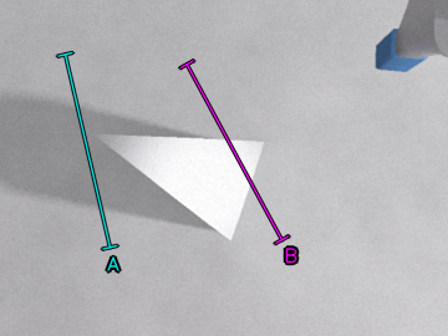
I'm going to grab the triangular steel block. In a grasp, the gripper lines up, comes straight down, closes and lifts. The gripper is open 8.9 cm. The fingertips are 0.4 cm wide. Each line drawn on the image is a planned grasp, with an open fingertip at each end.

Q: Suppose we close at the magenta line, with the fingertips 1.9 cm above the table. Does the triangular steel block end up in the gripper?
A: No
